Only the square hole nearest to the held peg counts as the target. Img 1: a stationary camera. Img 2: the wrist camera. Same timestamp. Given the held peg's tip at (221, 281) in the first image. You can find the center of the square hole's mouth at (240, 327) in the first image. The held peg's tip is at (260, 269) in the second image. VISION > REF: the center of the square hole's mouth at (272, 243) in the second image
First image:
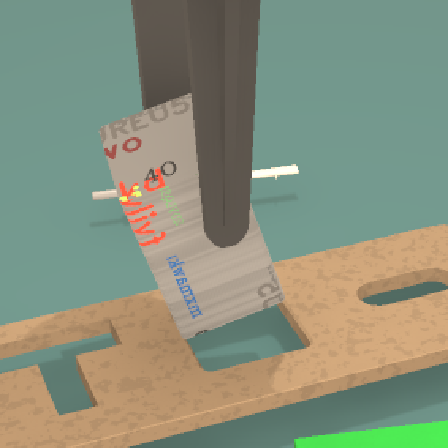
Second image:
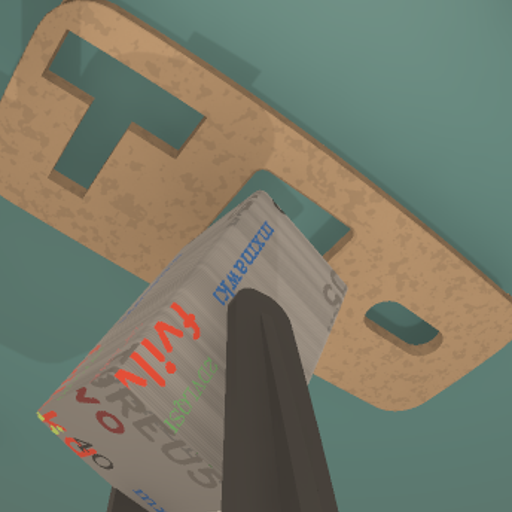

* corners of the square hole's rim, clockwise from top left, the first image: (170, 310), (272, 286), (313, 344), (205, 371)
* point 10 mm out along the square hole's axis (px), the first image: (239, 304)
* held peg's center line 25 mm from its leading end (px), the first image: (203, 237)
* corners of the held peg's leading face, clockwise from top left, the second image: (179, 250), (261, 187), (350, 290), (259, 336)
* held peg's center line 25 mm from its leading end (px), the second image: (227, 320)
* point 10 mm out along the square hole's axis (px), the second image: (272, 262)
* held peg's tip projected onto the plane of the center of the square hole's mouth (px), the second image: (261, 230)
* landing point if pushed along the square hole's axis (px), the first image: (223, 327)
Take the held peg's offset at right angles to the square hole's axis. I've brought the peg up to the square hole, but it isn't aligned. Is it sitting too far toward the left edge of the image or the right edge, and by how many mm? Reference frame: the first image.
The left edge, 6 mm
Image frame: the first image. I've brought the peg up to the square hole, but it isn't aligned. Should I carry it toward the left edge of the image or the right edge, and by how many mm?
The right edge, 6 mm
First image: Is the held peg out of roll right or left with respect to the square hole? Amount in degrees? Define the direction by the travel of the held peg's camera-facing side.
7° left
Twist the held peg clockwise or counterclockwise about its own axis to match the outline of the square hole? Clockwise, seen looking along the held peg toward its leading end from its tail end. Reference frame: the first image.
counterclockwise
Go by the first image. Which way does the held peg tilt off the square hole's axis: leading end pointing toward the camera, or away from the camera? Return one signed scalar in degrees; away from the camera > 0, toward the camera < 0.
16
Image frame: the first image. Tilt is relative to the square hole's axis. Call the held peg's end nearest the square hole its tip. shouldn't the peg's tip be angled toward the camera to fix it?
yes
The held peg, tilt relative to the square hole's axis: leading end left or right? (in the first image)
right
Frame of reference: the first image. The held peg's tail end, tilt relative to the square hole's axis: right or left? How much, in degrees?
13° left
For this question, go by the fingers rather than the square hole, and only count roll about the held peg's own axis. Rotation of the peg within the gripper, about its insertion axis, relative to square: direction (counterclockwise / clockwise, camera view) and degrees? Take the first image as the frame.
clockwise, 14°
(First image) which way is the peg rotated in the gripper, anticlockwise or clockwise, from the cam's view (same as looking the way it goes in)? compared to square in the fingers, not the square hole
clockwise
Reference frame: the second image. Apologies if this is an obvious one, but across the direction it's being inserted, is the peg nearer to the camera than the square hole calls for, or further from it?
nearer
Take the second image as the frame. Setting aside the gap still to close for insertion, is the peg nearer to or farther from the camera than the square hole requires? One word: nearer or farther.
nearer
